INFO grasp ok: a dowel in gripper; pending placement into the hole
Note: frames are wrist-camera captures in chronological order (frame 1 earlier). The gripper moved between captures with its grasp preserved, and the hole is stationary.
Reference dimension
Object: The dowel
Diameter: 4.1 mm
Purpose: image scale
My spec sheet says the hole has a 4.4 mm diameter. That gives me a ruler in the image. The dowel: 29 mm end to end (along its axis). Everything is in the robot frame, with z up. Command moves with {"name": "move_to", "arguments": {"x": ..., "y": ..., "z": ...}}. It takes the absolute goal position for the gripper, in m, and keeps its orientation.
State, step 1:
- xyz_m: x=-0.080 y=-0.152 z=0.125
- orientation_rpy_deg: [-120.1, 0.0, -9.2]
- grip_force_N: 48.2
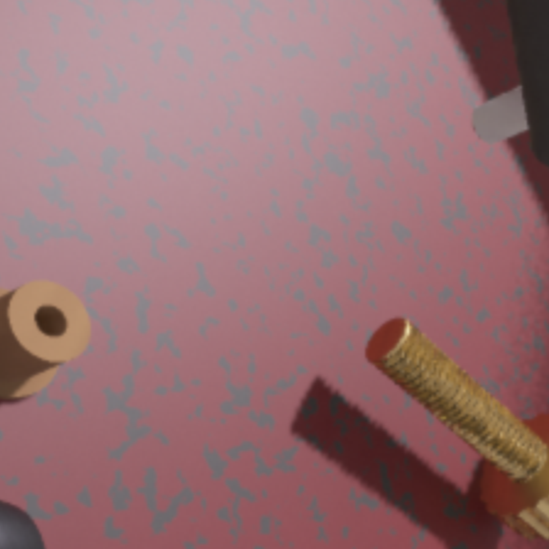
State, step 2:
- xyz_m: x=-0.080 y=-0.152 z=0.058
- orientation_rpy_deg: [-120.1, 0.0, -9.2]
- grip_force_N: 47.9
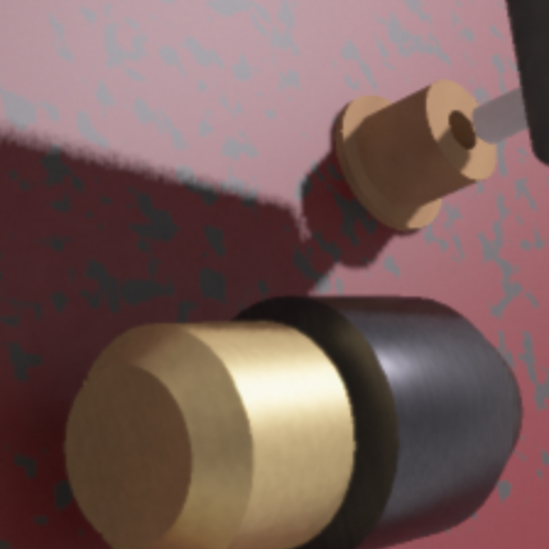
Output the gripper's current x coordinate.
-0.080
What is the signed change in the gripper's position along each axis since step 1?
x=0.000 y=0.000 z=-0.067
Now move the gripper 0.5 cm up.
{"name": "move_to", "arguments": {"x": -0.080, "y": -0.152, "z": 0.063}}
